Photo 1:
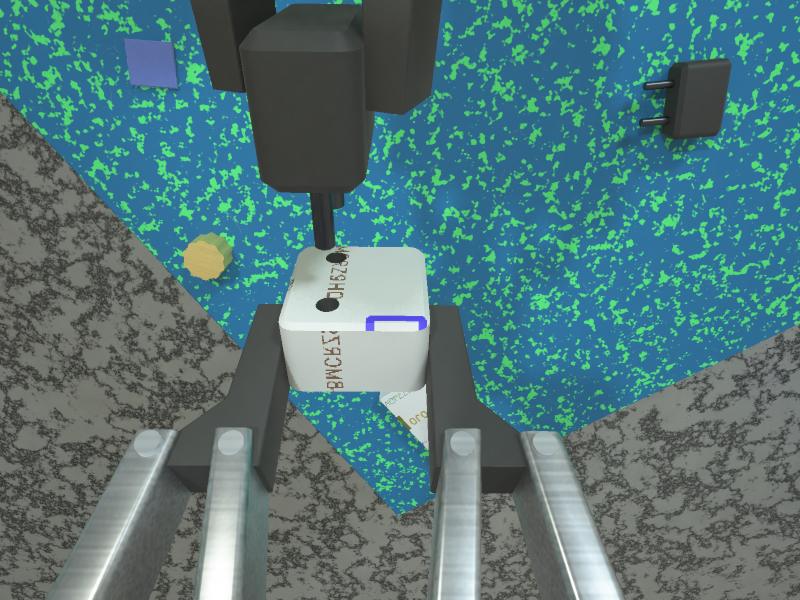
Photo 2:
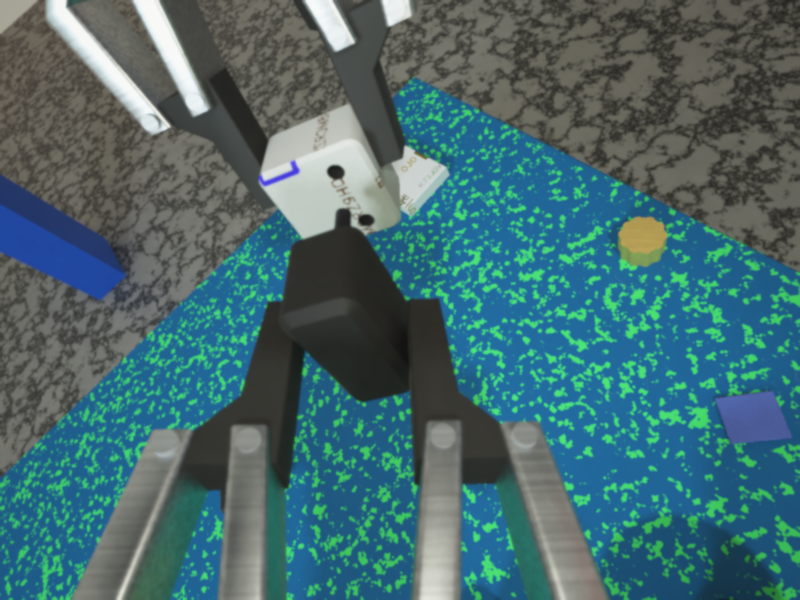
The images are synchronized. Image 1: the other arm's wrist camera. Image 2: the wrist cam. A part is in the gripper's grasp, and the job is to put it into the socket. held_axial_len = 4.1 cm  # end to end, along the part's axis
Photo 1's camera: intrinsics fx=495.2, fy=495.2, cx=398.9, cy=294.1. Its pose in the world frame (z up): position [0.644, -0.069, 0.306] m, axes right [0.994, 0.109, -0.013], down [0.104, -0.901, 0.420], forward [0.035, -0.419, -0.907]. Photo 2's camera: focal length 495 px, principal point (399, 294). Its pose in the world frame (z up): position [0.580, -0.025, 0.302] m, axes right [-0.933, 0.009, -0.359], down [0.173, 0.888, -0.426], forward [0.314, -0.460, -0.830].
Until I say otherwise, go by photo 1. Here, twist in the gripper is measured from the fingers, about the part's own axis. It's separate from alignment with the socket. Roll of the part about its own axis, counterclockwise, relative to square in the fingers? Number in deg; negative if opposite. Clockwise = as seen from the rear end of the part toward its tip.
22
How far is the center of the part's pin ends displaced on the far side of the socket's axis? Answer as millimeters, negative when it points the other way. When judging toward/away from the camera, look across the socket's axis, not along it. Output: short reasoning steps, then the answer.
Photo 1: tip at (330, 225), socket at (332, 279)
Photo 2: tip at (359, 236), socket at (351, 197)
Let g be the gap along the axis, d the offset away from photo 1's camera, and s the offset to the right in photo 1
s ≈ 0.7 mm
In photo 1 it looks 12.2 mm out along the axis: 0.83 g + 0.56 d = 12.2
In photo 2 it looks 2.7 mm across the axis (right is positive): 0.62 d - 0.79 s = 2.7
Solving: g = 11.2 mm, d = 5.2 mm
Answer: 5.2
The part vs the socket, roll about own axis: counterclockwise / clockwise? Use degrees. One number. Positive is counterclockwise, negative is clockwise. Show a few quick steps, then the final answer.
Across its tip, its midline runs from (321, 224) to (340, 225)
Matched to the socket, that would run from (321, 225) to (340, 225)
So it's rolled about 1° clockwise
Answer: -1
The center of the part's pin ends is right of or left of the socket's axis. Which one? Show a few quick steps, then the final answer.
Tip at (330, 225), socket at (332, 279)
Gap along the axis ≈ 11.2 mm
Pushed straight in, it lands at (334, 267)
Its miss has a component of 3.0 px right
Scale that way ≈ 4.31 px/mm
Offset = 3.0 / 4.31 = 0.7 mm
Answer: right
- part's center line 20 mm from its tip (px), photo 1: (324, 136)
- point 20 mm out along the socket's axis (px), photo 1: (325, 199)
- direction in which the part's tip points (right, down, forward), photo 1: [-0.01, 0.81, 0.59]
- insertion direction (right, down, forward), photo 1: [-0.01, 0.81, 0.59]
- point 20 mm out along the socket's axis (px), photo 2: (348, 246)
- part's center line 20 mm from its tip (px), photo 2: (357, 291)
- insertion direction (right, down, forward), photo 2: [-0.02, -0.77, 0.64]
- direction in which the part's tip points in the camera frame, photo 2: [-0.02, -0.77, 0.64]
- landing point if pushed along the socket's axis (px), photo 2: (360, 210)
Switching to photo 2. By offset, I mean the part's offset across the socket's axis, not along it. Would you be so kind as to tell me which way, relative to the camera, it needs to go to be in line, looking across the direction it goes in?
Toward the camera
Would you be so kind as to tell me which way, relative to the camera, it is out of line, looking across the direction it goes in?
Away from the camera
